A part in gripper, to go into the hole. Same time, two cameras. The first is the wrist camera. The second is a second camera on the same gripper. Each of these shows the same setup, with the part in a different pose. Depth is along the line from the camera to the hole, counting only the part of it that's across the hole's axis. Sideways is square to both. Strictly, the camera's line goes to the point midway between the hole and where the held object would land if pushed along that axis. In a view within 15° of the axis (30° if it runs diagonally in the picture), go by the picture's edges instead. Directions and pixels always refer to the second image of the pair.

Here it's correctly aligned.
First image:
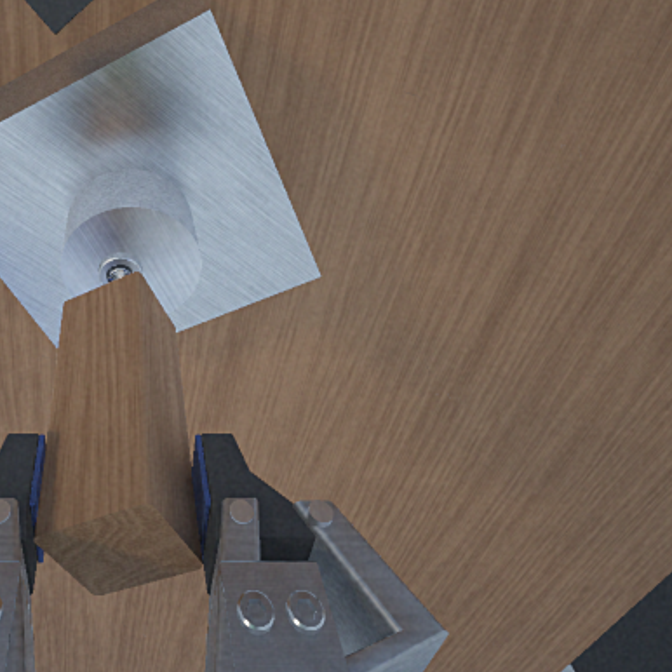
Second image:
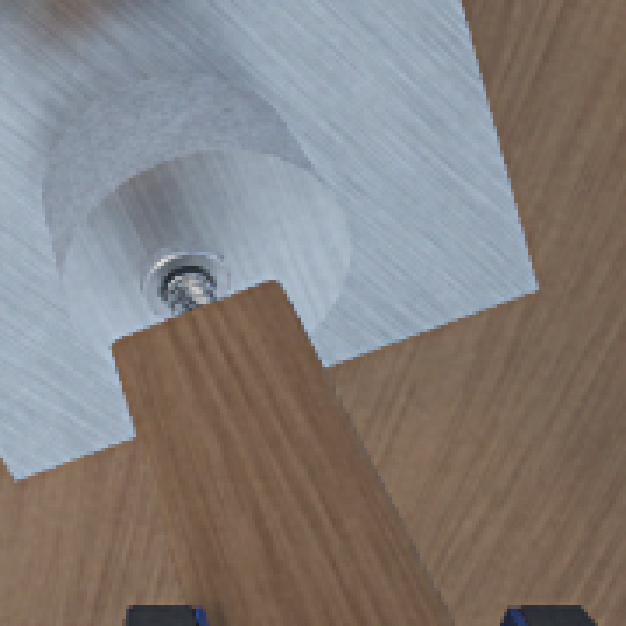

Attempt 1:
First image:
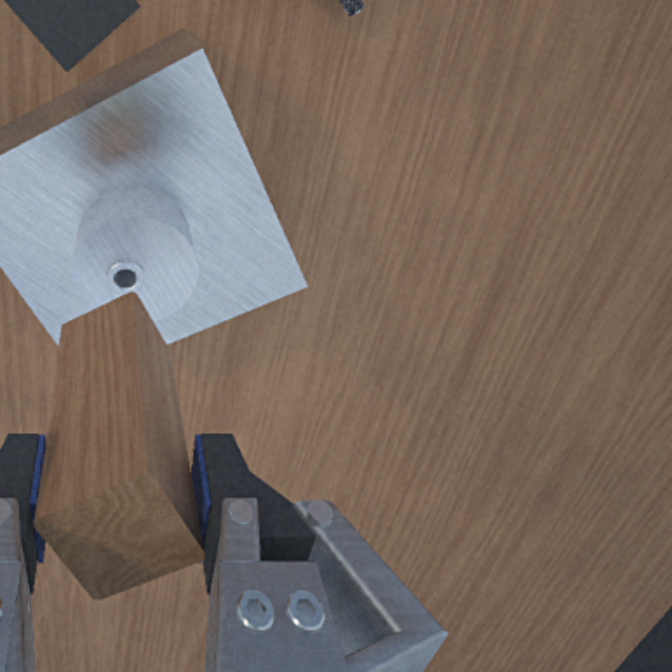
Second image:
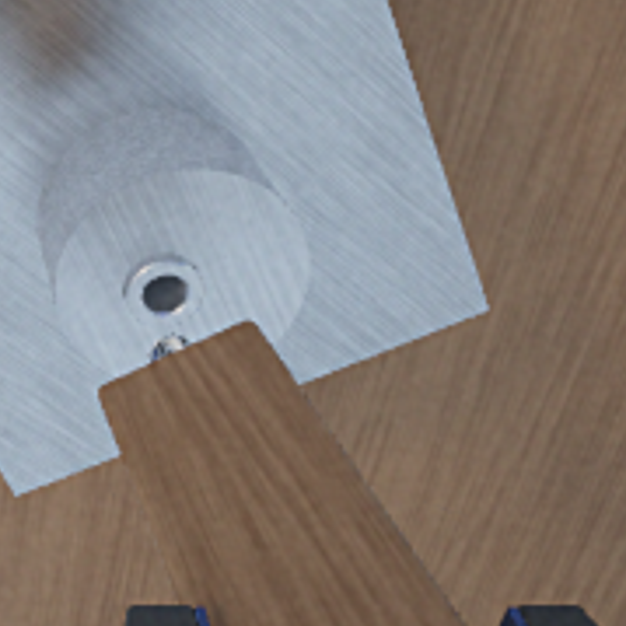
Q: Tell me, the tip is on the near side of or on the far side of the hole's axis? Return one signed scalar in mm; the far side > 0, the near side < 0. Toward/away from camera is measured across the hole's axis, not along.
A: -1.7

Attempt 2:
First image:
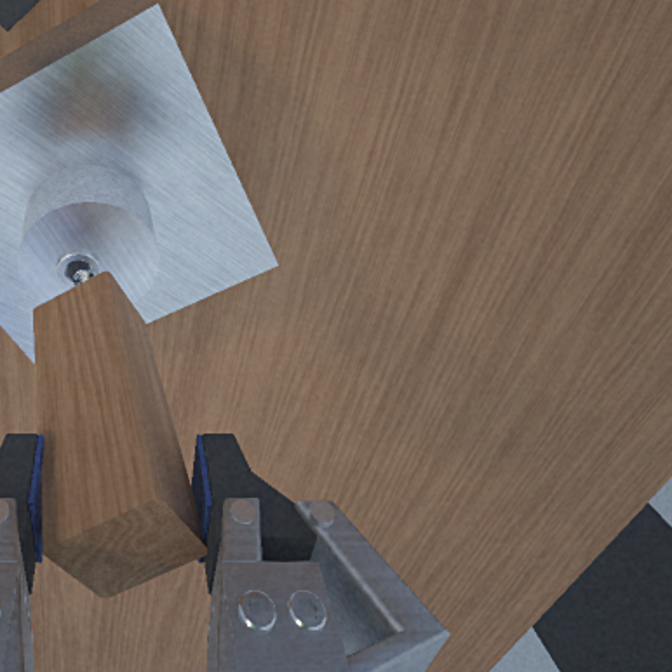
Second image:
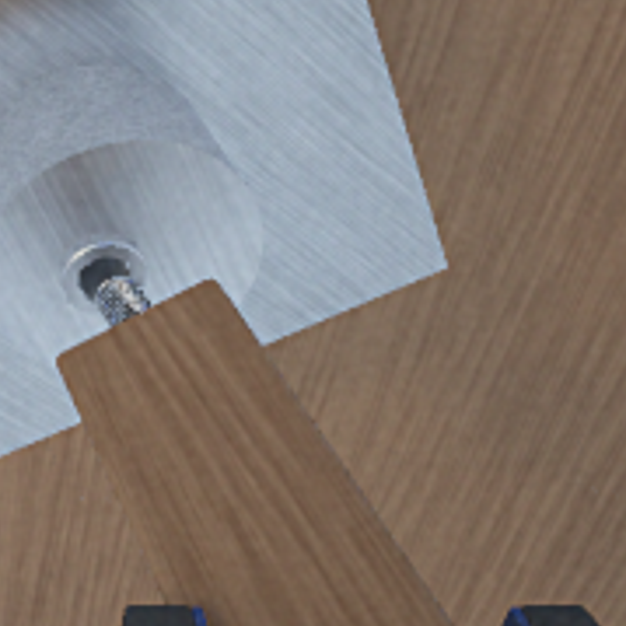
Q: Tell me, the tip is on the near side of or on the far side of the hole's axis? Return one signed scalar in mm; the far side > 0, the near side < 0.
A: +2.0

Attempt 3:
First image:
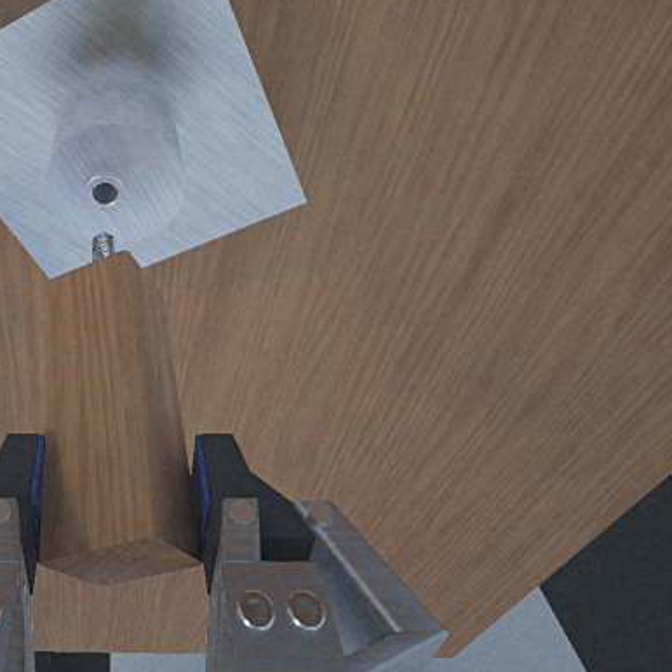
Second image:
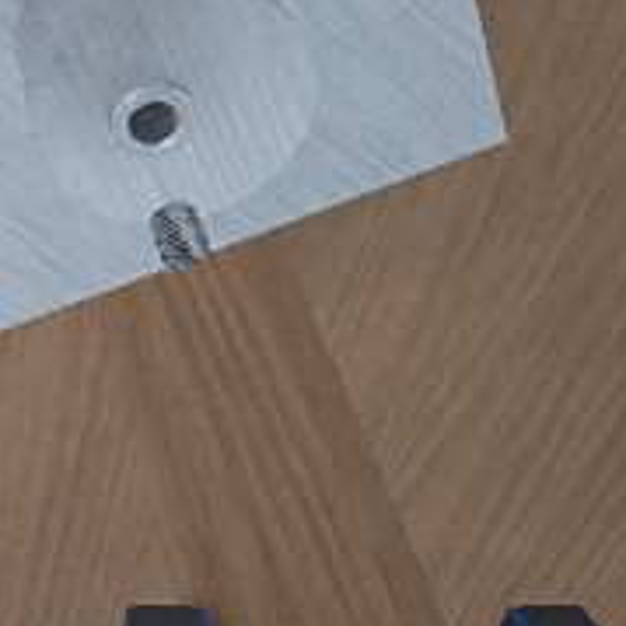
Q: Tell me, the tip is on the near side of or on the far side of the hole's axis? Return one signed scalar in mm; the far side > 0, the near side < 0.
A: +4.7
